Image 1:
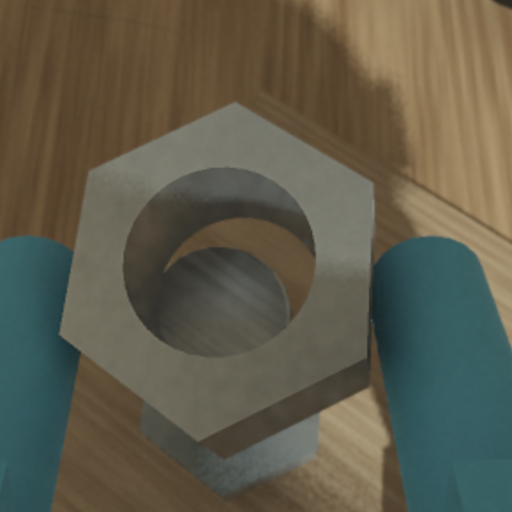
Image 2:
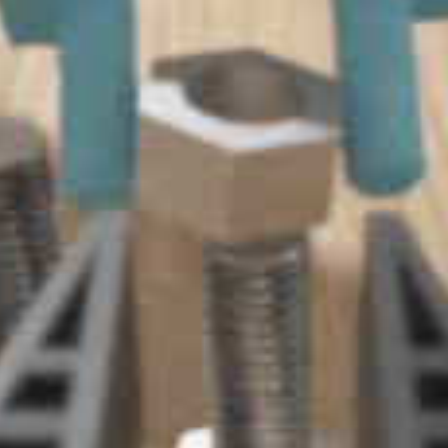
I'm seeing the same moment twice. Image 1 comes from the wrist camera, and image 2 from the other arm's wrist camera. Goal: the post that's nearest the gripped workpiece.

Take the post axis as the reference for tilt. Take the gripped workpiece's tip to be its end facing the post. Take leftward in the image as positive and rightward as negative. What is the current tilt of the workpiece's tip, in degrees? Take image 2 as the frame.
6.2°

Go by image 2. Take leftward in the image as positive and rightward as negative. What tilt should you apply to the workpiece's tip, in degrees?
-6.2°

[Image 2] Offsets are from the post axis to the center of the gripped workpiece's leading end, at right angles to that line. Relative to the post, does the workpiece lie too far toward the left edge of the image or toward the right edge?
It lies too far toward the left edge.

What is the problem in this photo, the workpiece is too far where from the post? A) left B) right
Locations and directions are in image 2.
A

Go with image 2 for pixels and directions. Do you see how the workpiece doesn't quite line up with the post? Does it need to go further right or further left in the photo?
It needs to go further right.
